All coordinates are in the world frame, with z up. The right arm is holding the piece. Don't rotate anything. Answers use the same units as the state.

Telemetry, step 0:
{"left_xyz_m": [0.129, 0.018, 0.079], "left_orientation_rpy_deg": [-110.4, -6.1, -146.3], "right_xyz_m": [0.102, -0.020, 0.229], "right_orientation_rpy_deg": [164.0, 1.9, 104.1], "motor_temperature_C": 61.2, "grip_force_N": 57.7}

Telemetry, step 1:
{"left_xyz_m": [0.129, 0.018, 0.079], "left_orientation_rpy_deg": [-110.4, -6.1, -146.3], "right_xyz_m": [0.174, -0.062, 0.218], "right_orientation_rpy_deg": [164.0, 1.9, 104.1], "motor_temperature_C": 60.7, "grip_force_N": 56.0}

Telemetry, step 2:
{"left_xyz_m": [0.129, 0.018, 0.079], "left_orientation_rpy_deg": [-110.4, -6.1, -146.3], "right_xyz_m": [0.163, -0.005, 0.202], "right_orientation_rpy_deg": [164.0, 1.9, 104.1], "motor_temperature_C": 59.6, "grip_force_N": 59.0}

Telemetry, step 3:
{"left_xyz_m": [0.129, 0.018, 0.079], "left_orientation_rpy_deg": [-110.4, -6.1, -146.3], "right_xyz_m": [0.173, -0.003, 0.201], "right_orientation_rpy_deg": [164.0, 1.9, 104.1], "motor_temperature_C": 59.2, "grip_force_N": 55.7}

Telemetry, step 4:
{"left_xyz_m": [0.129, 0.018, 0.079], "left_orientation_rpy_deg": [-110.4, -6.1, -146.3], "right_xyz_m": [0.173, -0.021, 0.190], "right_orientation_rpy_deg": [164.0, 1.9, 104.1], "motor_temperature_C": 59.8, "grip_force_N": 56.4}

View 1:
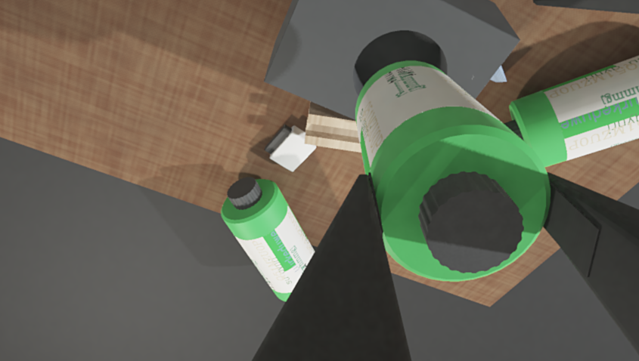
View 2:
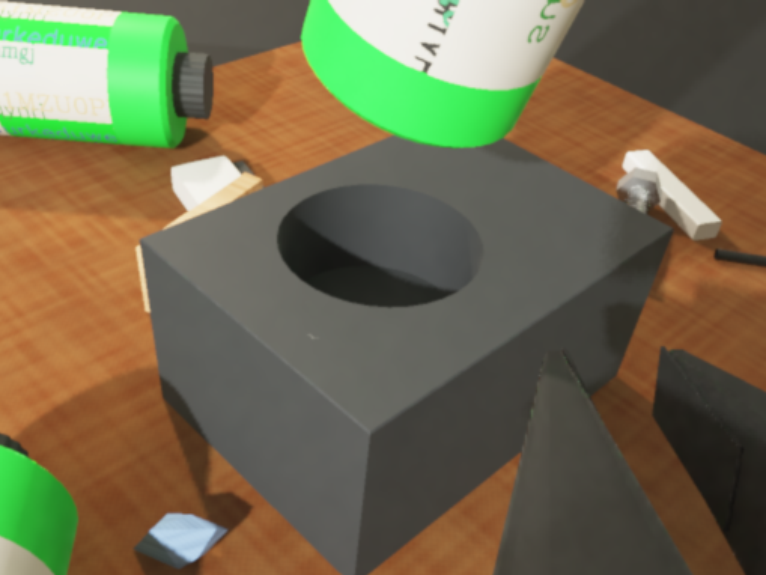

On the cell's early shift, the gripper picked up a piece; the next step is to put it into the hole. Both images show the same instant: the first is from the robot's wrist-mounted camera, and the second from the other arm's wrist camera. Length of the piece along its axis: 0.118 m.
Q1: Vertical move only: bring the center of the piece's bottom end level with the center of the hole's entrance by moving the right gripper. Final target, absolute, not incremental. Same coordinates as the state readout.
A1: [0.173, -0.021, 0.146]
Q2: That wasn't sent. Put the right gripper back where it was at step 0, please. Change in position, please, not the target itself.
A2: [-0.071, 0.001, 0.039]
